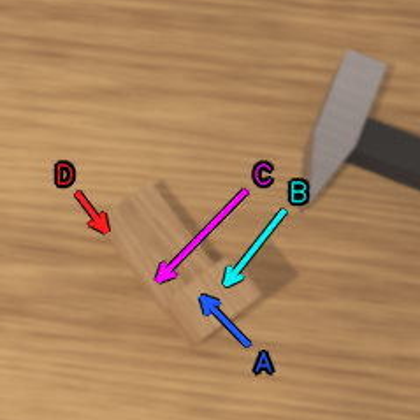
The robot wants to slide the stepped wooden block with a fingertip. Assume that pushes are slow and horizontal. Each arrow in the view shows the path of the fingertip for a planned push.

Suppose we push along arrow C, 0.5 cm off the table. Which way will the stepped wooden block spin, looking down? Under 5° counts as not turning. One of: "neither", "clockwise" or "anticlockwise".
anticlockwise
